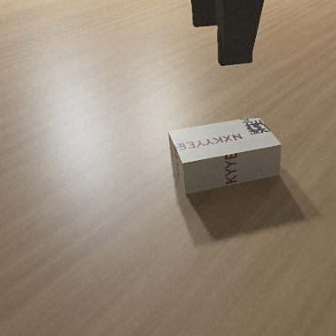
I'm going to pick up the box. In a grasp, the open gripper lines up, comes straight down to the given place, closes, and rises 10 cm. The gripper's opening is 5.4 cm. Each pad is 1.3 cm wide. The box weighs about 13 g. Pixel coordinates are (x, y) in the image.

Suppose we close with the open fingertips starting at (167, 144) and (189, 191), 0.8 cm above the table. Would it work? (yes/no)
yes
